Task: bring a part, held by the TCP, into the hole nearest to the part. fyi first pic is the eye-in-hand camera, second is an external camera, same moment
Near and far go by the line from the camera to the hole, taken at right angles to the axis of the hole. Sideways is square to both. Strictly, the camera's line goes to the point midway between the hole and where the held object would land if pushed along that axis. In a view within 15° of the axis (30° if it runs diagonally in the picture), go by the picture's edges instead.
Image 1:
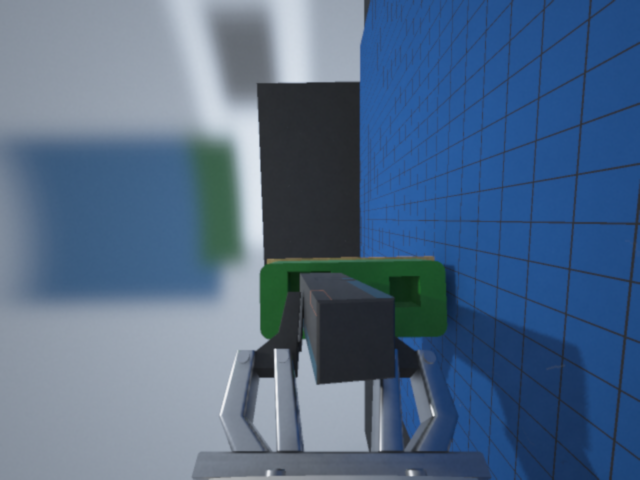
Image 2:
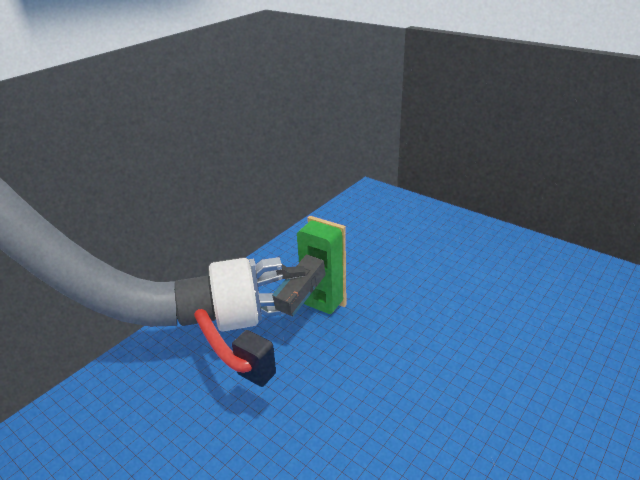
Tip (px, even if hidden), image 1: (320, 293)
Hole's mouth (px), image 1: (309, 293)
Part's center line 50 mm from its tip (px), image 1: (338, 316)
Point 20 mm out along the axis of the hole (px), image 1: (308, 300)
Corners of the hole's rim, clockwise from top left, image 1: (287, 271), (331, 270), (332, 315), (287, 316)
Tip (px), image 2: (316, 264)
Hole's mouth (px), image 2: (317, 257)
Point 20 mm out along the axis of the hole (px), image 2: (308, 266)
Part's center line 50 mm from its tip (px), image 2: (294, 290)
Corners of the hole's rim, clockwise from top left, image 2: (307, 245), (326, 251), (327, 270), (308, 263)
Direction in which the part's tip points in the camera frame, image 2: [0.52, -0.62, 0.59]
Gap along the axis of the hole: 4.6 mm
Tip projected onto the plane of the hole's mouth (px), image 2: (318, 262)
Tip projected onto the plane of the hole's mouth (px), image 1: (320, 291)
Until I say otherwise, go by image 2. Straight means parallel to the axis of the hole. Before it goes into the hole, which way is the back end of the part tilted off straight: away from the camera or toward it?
The back end is tilted 7° away from the camera.
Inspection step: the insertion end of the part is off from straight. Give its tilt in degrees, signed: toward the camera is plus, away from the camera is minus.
7°
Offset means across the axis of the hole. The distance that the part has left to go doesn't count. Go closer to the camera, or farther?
Closer.
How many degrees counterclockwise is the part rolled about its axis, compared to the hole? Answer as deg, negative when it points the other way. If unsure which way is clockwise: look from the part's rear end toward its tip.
-1
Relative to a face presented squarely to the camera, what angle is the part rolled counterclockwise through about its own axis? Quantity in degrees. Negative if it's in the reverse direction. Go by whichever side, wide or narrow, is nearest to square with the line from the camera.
32
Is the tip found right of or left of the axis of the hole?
Right
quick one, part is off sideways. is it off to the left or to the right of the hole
to the right
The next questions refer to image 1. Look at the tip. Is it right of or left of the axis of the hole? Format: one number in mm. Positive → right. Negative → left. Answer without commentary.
7.0
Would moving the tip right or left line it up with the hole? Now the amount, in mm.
Left, 7.0 mm
